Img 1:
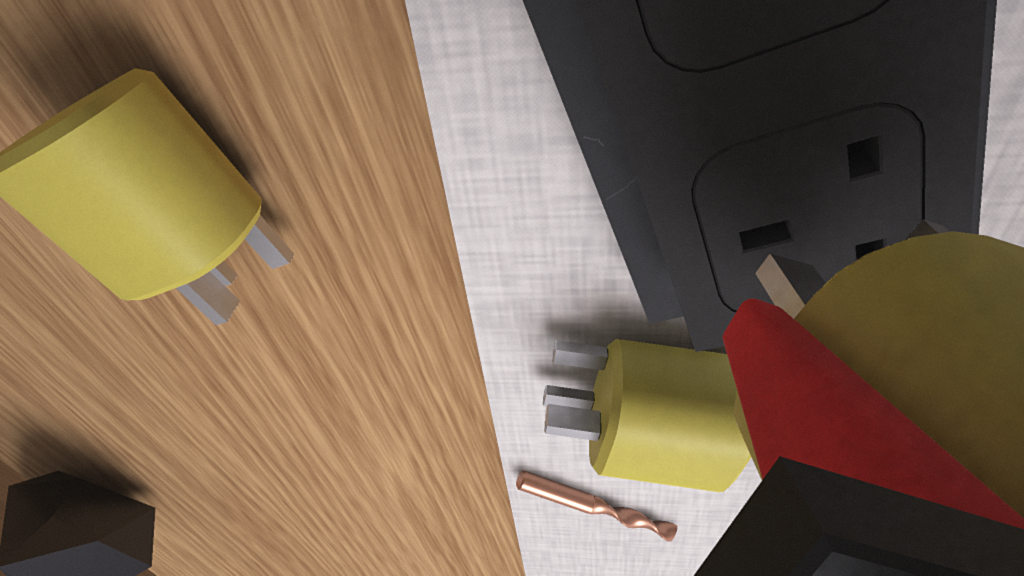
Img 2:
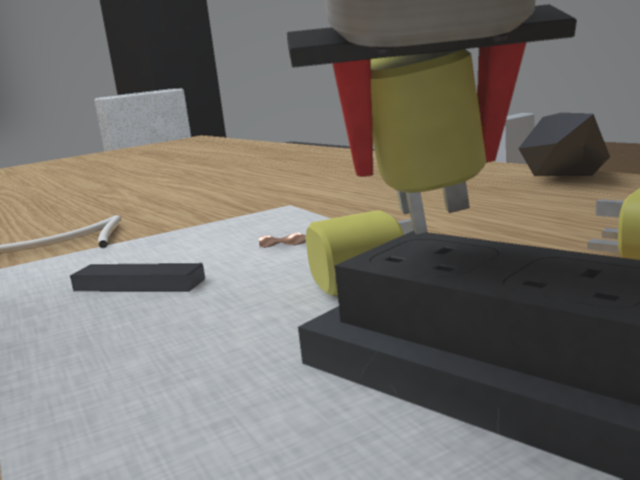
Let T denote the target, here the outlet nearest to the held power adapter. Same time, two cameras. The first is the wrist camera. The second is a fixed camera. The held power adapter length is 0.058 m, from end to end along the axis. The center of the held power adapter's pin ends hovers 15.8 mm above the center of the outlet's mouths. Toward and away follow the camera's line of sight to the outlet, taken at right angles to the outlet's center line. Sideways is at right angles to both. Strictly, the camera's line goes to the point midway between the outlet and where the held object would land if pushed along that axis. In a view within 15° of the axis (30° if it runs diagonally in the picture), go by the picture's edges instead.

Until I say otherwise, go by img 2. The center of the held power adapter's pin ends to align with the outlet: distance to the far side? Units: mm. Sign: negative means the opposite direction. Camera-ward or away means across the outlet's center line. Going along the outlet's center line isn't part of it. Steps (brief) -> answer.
Img 2: tip at (438, 214), outlet at (433, 256)
Img 1: tip at (821, 277), outlet at (809, 225)
Let g be the gap along the axis, d the offset away from img 2's camera, and s the offset to the right in img 2
s ≈ 2.7 mm
In img 2 it looks 15.1 mm out along the axis: 0.95 g + 0.31 d = 15.1
In img 1 it looks -1.5 mm across the axis (right is positive): -0.92 d - 0.39 s = -1.5
Solving: g = 15.7 mm, d = 0.5 mm
Answer: -0.5
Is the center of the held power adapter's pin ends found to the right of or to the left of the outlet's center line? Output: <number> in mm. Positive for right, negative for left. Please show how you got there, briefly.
Tip at (438, 214), outlet at (433, 256)
Gap along the axis ≈ 15.8 mm
Pushed straight in, it lands at (440, 255)
Its miss has a component of 7.2 px right
Scale that way ≈ 2.7 px/mm
Offset = 7.2 / 2.7 = 2.7 mm
Answer: 2.7
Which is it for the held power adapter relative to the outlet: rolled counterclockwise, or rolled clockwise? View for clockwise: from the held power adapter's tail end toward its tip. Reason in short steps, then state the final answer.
Across its tip, its midline runs from (408, 222) to (468, 207)
Matched to the outlet, that would run from (421, 227) to (454, 202)
So it's rolled about 43° clockwise
Answer: clockwise
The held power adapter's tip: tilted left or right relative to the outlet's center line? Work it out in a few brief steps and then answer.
Tip at (438, 214)
50 mm back along its center line: (415, 80)
If it were straight, that would be at (430, 75)
The difference has a component of 15.7 px left
At about 2.96 px/mm, that's 15.7 / 2.96 = 5.3 mm
Its tail end leans asin(5.3 / 50) = 6° that way, so its tip points right
Answer: right
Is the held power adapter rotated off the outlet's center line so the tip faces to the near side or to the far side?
far side
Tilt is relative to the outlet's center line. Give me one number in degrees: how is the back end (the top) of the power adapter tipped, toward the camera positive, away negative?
+8°
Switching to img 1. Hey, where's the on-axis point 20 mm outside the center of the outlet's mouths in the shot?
(843, 301)
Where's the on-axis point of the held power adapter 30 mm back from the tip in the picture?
(935, 429)
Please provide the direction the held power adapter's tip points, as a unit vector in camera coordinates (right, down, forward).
[-0.06, -0.63, 0.77]
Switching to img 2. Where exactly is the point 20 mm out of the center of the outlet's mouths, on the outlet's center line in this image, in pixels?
(430, 204)
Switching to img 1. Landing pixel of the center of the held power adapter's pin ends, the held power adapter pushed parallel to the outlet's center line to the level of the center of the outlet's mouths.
(796, 220)
